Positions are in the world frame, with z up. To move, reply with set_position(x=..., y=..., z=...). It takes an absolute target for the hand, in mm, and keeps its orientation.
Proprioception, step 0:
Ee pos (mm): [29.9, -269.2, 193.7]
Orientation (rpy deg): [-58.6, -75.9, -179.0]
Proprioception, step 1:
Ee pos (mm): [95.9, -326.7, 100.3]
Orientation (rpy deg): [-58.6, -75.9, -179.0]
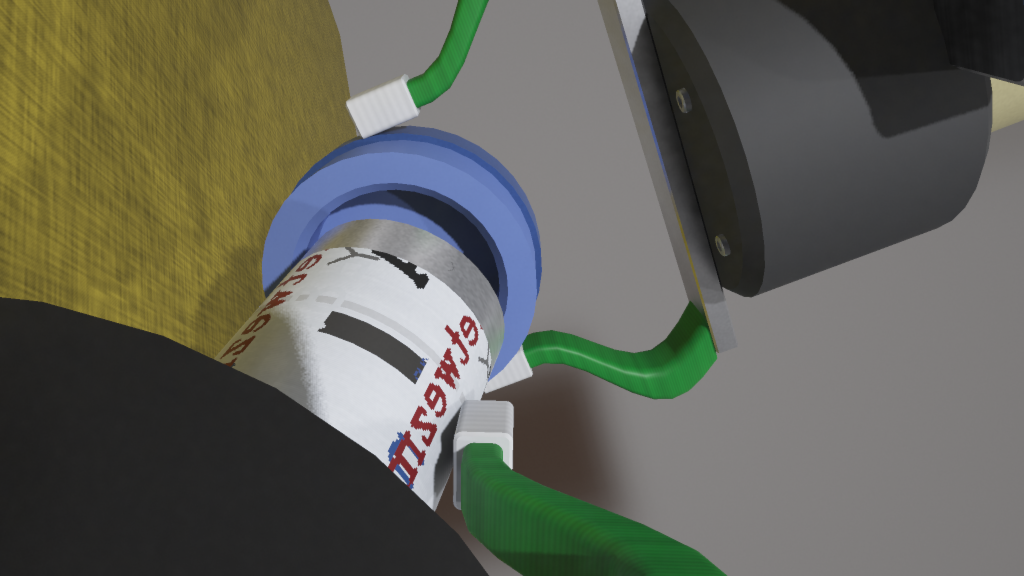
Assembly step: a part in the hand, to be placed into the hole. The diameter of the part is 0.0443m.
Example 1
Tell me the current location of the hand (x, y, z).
[95.9, -326.7, 100.3]
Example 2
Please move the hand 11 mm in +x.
set_position(x=106.9, y=-326.7, z=100.3)
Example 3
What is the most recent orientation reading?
[-58.6, -75.9, -179.0]
